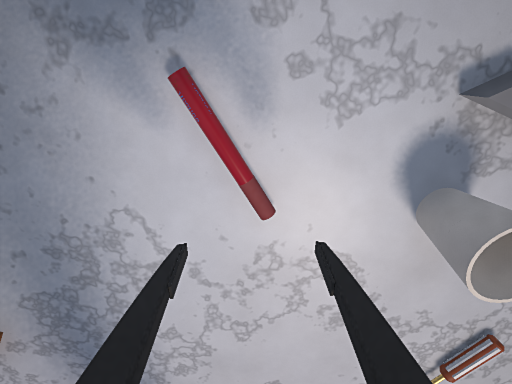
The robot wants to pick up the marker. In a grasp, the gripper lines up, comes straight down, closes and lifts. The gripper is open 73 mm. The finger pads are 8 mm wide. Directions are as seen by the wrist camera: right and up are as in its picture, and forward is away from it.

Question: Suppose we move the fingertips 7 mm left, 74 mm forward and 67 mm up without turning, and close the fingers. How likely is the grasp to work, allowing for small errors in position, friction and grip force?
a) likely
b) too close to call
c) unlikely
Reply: b
